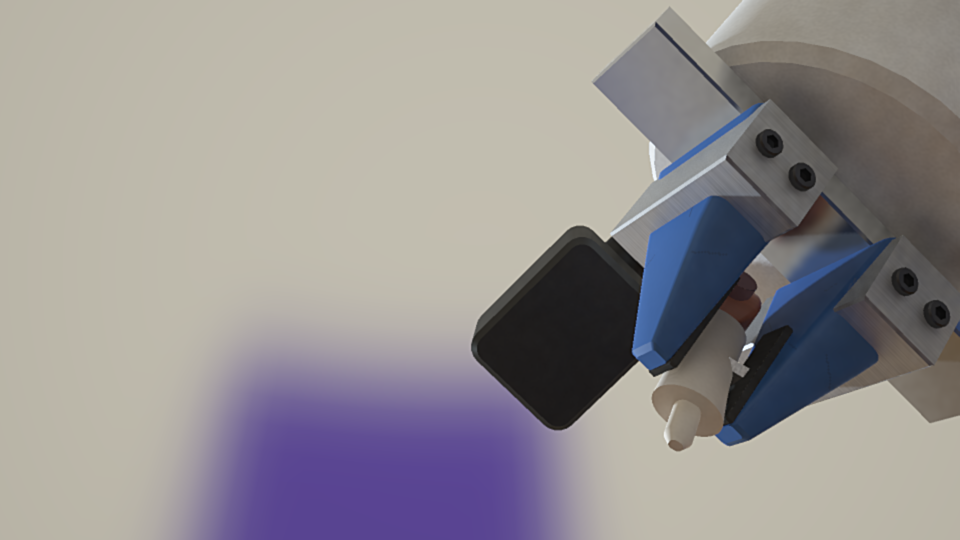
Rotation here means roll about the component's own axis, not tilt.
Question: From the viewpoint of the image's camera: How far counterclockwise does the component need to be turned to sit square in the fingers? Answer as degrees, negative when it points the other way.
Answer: -17

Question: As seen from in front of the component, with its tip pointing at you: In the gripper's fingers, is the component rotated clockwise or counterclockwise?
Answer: counterclockwise

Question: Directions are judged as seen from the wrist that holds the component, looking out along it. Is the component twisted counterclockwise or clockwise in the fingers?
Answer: clockwise

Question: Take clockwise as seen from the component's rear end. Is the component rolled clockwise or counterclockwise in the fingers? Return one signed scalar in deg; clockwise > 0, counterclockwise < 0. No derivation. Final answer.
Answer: 17
